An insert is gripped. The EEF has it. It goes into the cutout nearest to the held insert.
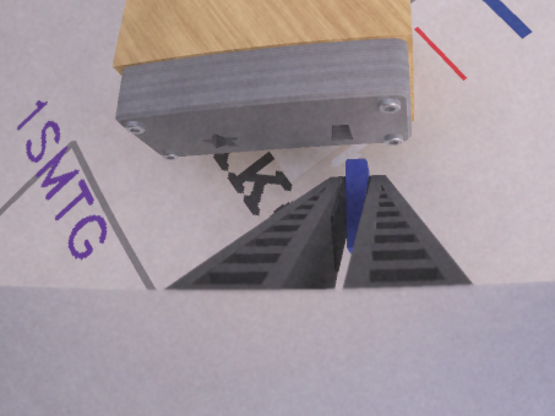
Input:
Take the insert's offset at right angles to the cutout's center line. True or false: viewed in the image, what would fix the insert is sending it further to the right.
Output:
False
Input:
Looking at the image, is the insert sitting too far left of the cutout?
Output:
No
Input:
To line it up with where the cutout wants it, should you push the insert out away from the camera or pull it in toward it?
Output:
Pull in
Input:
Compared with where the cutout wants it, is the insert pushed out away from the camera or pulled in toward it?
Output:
Pushed out
